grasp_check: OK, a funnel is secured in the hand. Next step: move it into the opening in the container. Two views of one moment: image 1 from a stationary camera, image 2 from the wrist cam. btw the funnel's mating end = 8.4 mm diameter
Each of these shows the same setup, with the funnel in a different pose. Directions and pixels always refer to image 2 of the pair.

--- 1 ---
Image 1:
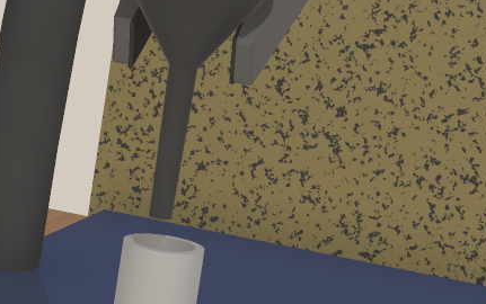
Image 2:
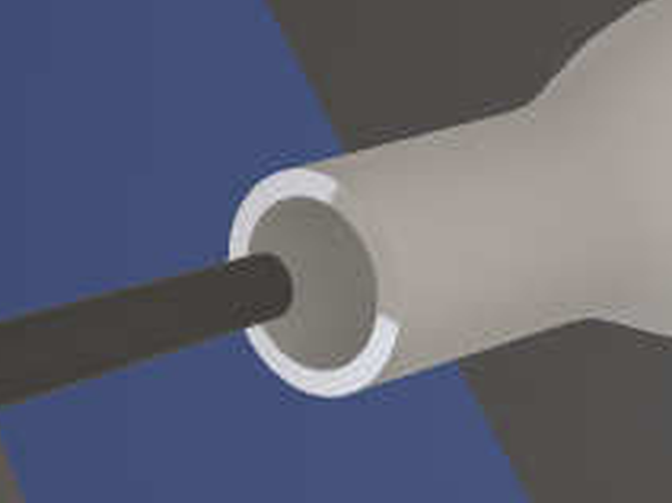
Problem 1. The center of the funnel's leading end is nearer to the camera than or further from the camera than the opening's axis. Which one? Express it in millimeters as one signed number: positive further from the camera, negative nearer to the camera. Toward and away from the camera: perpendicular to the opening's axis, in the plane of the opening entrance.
-2.8
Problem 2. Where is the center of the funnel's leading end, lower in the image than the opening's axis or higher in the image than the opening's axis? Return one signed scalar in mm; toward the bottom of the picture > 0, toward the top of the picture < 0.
-1.0
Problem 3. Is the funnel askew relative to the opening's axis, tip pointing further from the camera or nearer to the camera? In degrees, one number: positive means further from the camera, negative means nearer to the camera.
0
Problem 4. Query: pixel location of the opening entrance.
(308, 284)

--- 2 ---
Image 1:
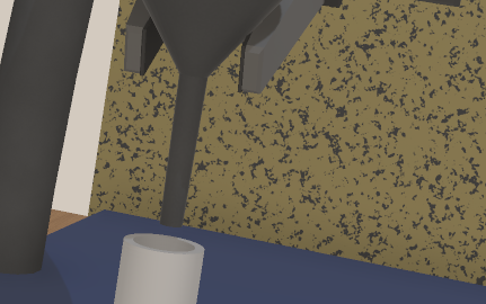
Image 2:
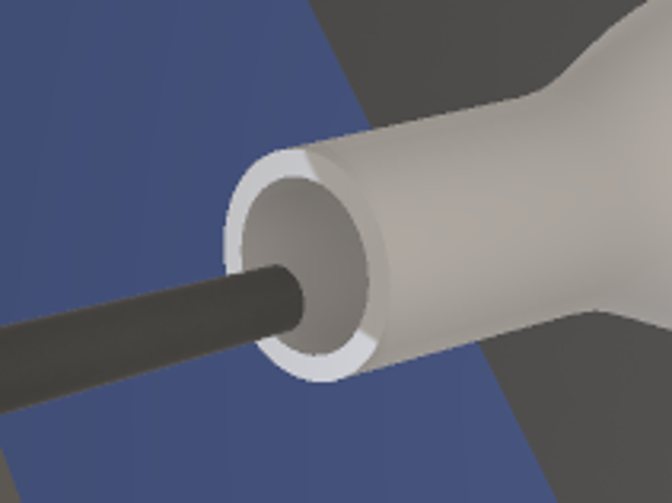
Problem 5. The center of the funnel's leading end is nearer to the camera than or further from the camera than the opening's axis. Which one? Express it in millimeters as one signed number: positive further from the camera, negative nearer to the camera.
-2.2
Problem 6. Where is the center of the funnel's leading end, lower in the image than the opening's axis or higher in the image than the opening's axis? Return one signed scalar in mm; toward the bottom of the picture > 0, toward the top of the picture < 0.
+2.5
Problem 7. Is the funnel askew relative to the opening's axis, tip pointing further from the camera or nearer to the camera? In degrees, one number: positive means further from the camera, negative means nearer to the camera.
0
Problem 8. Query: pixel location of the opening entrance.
(301, 266)

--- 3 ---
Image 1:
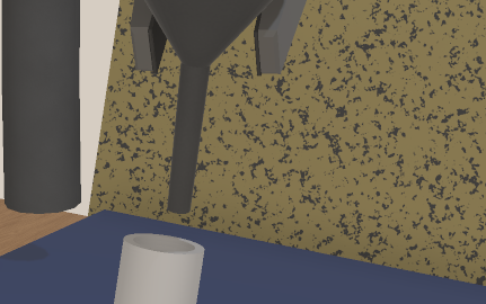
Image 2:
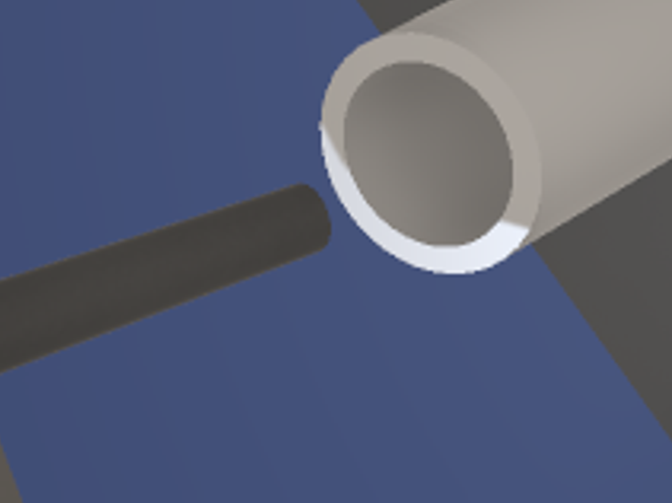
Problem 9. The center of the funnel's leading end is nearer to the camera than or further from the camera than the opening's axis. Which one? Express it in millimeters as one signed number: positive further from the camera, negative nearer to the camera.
+4.5
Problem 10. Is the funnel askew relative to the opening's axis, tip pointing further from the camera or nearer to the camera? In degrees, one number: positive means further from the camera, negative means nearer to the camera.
-7
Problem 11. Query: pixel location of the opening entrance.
(423, 156)
